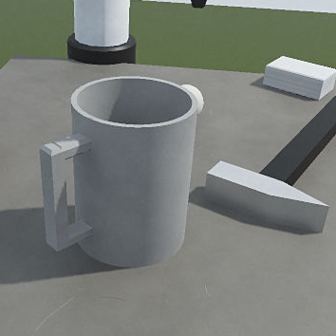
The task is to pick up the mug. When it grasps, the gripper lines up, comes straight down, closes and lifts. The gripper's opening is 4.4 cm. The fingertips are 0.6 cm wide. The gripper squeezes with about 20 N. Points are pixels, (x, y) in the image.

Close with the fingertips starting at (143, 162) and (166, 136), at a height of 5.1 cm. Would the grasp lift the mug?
Yes
